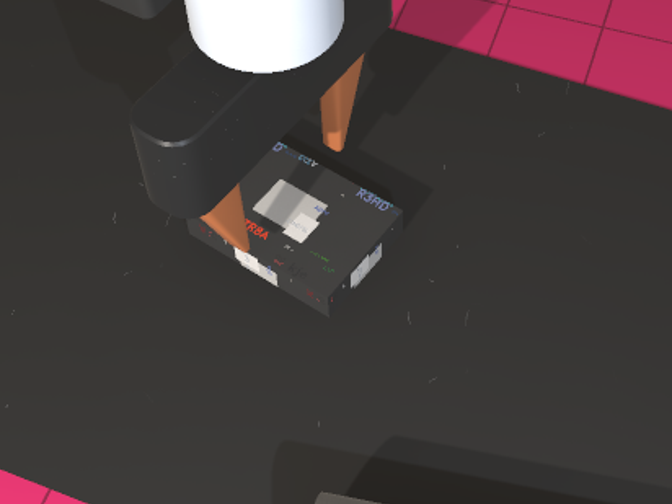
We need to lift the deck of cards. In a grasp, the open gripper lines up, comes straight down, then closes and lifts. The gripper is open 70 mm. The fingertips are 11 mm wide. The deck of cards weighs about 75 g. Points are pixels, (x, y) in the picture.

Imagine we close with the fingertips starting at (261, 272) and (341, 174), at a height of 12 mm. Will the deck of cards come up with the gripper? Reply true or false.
true
